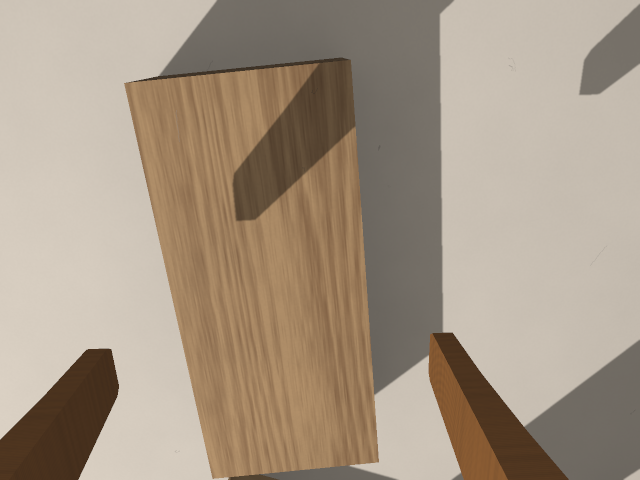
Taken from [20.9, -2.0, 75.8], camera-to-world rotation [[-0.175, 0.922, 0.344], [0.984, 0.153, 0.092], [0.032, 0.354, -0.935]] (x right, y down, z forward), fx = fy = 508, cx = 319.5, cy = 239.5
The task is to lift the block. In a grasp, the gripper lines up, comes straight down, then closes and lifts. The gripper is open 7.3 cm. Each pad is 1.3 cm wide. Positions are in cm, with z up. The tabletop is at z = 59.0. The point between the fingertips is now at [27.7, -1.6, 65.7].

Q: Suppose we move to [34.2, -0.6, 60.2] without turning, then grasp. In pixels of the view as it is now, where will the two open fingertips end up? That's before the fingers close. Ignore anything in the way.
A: [184, 429] and [377, 419]

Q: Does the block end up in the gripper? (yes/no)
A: yes

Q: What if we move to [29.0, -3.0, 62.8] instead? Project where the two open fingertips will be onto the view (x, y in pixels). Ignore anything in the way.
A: [99, 339] and [349, 327]

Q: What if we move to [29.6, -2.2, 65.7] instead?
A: [87, 428] and [387, 414]
